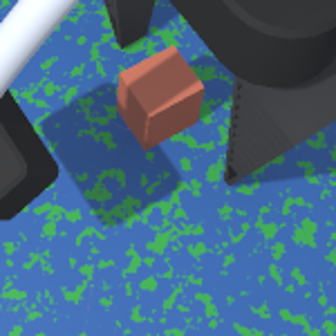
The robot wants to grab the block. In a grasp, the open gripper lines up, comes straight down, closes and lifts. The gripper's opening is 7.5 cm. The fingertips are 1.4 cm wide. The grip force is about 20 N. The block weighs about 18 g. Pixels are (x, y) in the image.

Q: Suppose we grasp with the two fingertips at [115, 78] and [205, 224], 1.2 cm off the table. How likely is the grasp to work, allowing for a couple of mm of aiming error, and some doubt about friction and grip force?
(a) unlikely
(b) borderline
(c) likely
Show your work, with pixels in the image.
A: Way in: clear.
The fingers overlap it by 2.1 cm from their tips.
Width at the pads: 2.4 cm
Once gripped, the pads press on it head-on.
Weight: about 18 g
Center of mass: [159, 98], 1.1 cm horizontally from the middle of where it's gripped
The pads can hold that.
Answer: c
